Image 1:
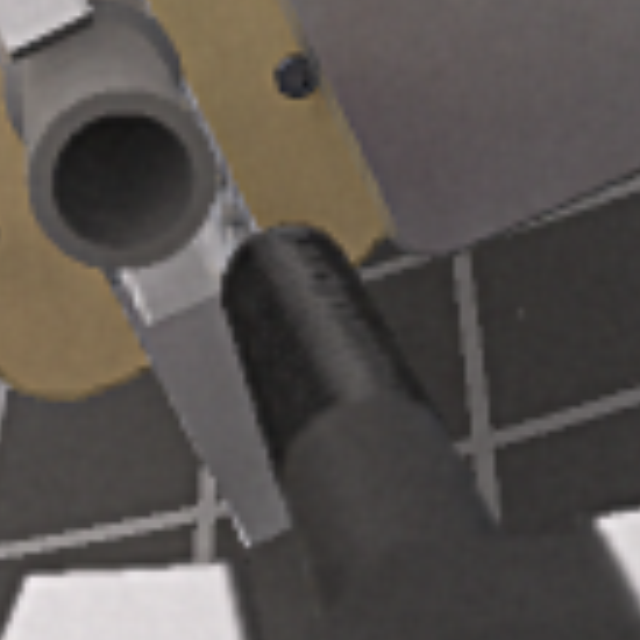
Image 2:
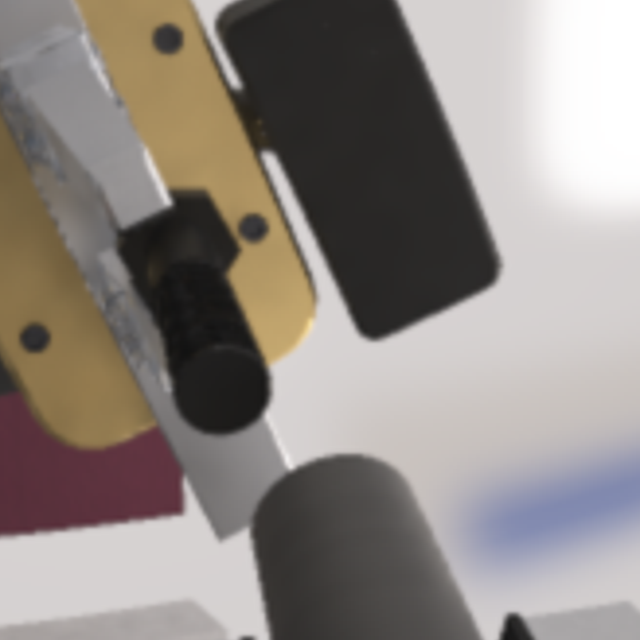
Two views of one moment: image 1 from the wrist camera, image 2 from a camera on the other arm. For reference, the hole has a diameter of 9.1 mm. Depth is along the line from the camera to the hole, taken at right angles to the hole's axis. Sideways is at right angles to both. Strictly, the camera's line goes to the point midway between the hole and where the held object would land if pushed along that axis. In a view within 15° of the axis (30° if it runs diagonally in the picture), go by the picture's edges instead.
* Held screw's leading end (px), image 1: (285, 283)
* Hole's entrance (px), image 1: (123, 181)
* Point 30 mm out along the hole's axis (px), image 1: (180, 367)
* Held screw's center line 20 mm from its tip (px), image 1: (357, 449)
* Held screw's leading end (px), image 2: (223, 393)
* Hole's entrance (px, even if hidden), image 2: (334, 525)
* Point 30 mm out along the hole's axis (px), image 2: (275, 350)
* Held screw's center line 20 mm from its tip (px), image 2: (196, 304)
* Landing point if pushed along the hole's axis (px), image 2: (236, 456)
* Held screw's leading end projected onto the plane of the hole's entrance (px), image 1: (257, 235)
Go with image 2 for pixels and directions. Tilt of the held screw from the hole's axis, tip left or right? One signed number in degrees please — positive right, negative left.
3
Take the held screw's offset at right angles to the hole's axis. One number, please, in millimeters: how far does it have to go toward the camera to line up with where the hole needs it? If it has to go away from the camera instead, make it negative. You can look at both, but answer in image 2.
-8.0 mm
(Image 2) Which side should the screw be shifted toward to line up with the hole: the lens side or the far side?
the far side
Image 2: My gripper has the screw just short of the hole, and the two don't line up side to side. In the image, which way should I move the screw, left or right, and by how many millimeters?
Right, 5.2 mm
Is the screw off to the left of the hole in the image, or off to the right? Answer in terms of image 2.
It's off to the left.
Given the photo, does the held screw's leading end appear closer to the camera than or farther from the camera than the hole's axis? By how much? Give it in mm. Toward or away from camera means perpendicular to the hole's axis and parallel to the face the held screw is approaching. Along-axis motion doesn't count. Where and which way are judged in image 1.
7.1 mm farther
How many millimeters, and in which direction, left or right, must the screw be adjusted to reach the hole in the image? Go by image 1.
6.4 mm, left
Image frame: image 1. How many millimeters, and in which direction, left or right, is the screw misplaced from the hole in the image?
6.4 mm, right
